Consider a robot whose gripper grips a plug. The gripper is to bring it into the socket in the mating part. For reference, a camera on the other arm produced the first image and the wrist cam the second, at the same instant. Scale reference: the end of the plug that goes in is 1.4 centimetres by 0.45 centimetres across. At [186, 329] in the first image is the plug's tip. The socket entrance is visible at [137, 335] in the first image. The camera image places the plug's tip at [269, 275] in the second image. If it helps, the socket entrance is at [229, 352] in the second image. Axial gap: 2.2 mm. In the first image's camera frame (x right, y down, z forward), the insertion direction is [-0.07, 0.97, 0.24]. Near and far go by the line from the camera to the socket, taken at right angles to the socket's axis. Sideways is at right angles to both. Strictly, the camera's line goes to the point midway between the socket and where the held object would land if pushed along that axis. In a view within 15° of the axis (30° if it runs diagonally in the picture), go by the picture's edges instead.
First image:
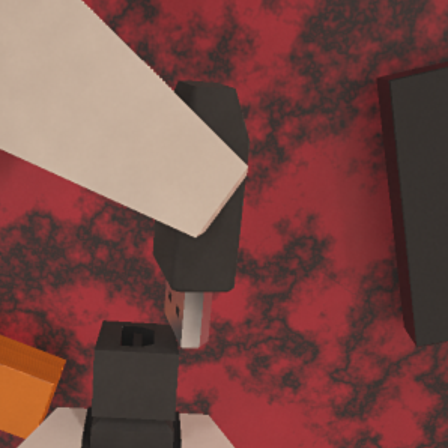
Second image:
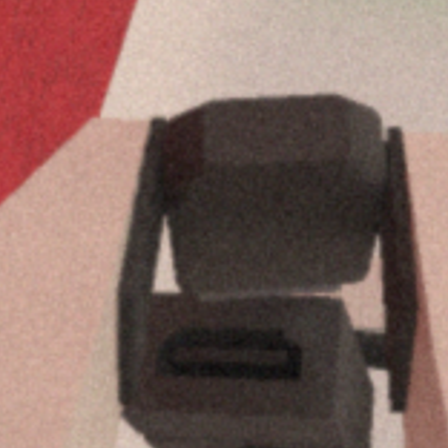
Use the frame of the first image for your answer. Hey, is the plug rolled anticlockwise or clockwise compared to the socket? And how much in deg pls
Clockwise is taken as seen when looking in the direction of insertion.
anticlockwise, 9°
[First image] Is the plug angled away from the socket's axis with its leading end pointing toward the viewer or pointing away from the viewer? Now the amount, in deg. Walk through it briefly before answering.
If it were straight, the plug would be seen about 78° from end-on
It's seen about 68° from end-on
Its back end leans 78 - 68 = 10° toward the viewer, so its leading end points away from the viewer
Answer: away, 10°
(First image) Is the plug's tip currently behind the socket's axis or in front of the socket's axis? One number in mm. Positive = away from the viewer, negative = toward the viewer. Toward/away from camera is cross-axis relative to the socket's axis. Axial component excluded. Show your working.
The first image: leading end at [186, 329], socket at [137, 335]
The second image: leading end at [269, 275], socket at [229, 352]
Let g be the gap along the axis, d the offset away from the first image's camera, and s the offset to the right in the first image
s ≈ 7.5 mm
In the first image it looks 1.3 mm out along the axis: 0.98 g + 0.21 d - 0.01 s = 1.3
In the second image it looks 7.3 mm across the axis (right is positive): -0.77 d + 0.64 s = 7.3
Solving: g = 2.1 mm, d = -3.2 mm
Answer: -3.2
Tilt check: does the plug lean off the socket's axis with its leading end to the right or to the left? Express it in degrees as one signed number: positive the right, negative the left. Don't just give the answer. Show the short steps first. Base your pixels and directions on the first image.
Leading end at [186, 329]
30 mm back along its center line: [202, 124]
If it were straight, that would be at [201, 123]
The difference has a component of 0.1 px to the right
At about 7.2 px/mm, that's 0.1 / 7.2 = 0.0 mm
Its back end leans asin(0.0 / 30) = 0° that way
Answer: 0
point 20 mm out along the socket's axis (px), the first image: [144, 206]
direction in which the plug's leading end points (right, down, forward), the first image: [-0.07, 0.91, 0.41]
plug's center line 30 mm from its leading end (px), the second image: [275, 155]
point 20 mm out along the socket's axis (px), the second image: [187, 285]
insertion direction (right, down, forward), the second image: [0.11, 0.50, 0.86]
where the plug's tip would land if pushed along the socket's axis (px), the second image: [272, 282]
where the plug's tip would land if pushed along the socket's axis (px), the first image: [185, 343]
